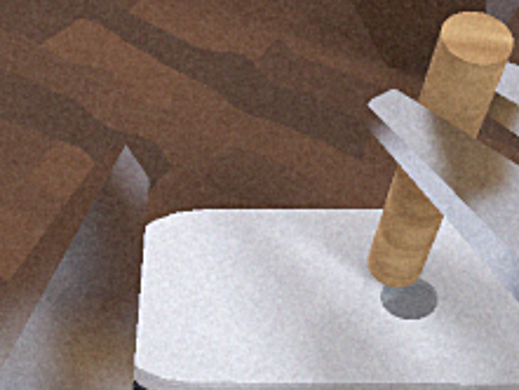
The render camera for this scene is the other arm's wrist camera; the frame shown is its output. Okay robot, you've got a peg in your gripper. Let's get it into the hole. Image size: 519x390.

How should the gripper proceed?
Swing the peg's back end 8 deg to the left and 7 deg away from the viewer, pivoting on its tip. Move the peg 3.9 mm to the right and 7.0 mm toward the viewer. Then guide it straight in.
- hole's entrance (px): [409, 297]
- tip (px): [394, 264]
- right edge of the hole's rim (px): [438, 301]
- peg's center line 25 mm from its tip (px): [420, 192]
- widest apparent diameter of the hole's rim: 58 px
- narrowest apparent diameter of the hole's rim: 43 px
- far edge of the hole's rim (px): [411, 276]
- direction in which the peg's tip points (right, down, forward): [-0.07, 0.53, 0.85]
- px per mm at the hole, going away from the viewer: 3.6
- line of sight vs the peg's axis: 36 deg
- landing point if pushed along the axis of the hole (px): [393, 270]
